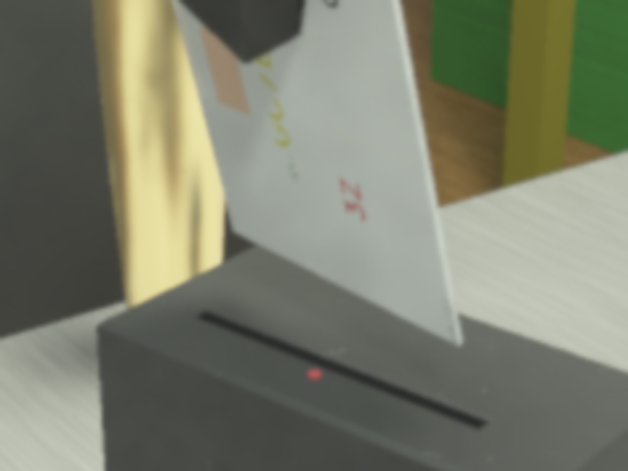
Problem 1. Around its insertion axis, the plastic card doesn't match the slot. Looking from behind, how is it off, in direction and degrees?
Clockwise by 12°
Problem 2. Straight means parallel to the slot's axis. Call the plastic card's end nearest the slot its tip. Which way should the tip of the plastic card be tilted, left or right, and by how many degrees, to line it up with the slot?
Left, 11 degrees
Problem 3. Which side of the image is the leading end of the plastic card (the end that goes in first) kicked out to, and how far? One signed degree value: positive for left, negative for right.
-11°
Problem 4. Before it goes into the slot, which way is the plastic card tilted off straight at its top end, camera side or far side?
Camera side
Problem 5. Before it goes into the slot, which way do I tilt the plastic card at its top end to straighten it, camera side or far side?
Far side
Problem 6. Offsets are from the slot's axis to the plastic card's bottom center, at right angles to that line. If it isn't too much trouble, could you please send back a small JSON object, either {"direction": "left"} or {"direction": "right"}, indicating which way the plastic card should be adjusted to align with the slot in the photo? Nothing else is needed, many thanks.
{"direction": "left"}
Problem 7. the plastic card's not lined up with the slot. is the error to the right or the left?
to the right
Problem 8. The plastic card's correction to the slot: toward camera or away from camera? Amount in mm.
Toward camera, 2.4 mm.
